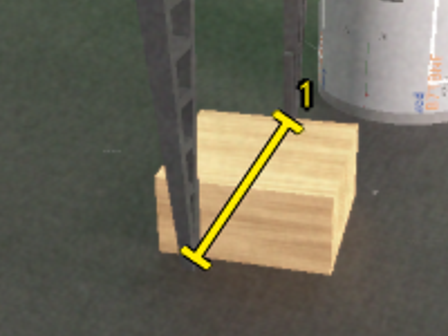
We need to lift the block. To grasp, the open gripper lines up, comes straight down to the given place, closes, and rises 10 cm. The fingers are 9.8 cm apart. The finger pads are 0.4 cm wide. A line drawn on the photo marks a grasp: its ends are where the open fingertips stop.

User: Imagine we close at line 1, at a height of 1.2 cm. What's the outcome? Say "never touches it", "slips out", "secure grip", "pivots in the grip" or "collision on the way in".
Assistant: secure grip
